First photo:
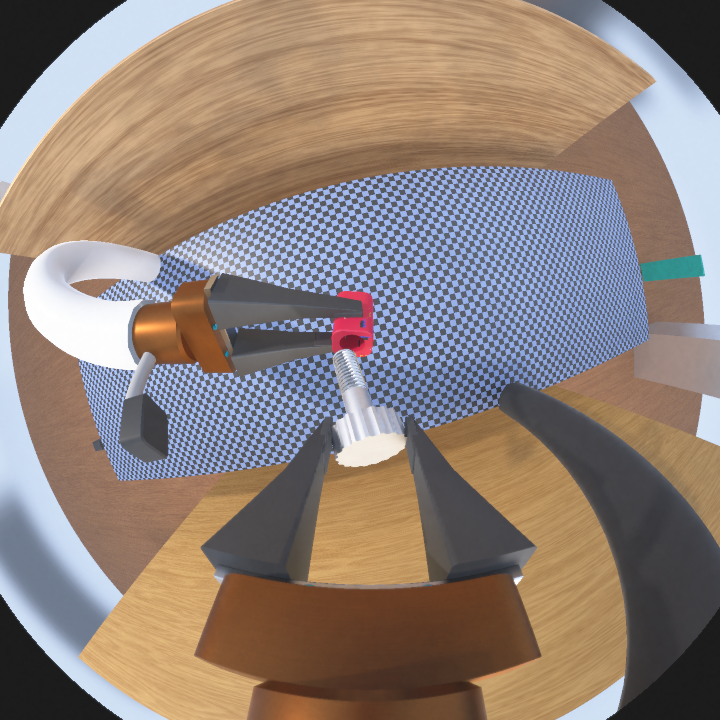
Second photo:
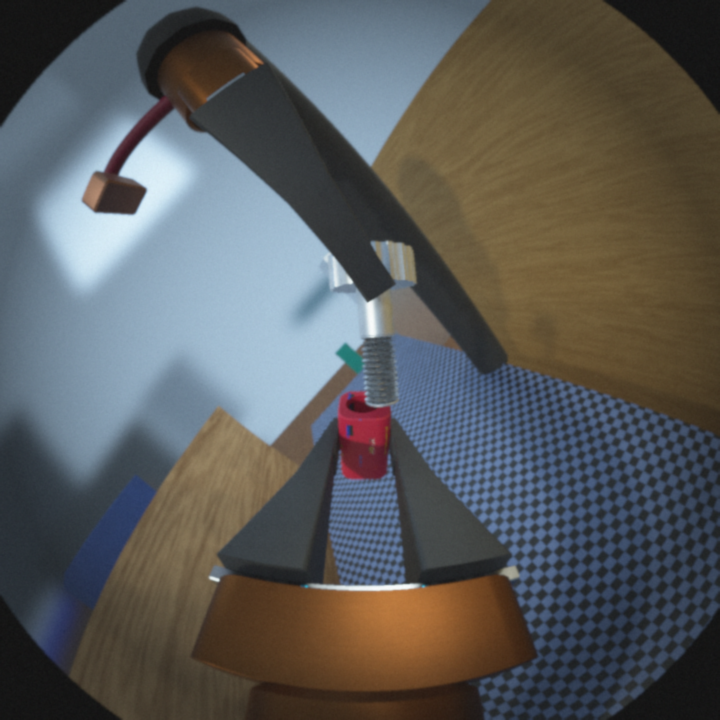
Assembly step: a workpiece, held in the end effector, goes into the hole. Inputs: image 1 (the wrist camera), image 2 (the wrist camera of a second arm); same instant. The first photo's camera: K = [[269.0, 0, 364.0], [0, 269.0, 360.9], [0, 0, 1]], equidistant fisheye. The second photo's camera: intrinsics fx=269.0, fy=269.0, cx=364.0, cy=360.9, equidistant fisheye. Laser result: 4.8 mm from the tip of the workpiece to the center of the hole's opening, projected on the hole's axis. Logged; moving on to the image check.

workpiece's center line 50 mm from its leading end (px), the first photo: [359, 407]
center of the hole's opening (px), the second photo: [362, 403]
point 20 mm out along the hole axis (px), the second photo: [362, 374]
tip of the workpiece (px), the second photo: [382, 402]
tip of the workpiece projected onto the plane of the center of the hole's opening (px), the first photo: [344, 352]
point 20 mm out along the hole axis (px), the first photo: [351, 363]

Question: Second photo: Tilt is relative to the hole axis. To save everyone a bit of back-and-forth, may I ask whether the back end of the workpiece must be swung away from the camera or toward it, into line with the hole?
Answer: Toward

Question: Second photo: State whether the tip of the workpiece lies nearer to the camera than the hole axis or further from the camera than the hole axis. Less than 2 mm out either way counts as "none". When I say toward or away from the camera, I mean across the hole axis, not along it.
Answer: nearer

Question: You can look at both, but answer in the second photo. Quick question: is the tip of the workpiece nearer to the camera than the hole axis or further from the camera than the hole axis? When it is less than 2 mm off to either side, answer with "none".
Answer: nearer
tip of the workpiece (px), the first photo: [344, 357]
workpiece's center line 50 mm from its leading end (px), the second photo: [375, 315]

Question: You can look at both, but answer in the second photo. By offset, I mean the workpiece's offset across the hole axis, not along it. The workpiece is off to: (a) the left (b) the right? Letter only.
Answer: b

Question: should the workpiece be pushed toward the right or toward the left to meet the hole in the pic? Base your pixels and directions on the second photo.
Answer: toward the left
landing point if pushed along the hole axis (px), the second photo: [382, 409]
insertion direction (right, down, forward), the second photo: [0.00, 0.92, 0.39]
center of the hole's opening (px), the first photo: [352, 343]

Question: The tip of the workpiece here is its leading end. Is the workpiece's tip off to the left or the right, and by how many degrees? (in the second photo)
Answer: The right, 5°

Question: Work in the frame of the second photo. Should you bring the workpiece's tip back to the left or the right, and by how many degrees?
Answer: The left, 5°

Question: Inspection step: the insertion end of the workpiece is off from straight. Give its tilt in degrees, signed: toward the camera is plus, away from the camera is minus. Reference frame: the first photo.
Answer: -5°
